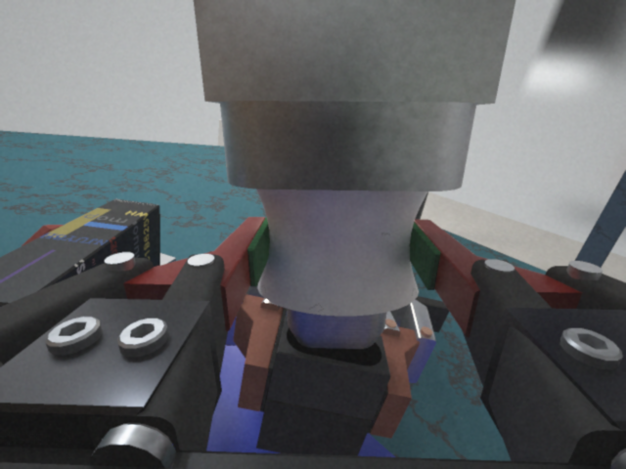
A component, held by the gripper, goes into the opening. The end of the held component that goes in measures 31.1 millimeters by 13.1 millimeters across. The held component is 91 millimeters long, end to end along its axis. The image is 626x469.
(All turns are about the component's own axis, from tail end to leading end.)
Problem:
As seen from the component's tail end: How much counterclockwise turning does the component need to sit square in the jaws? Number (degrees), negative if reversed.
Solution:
0
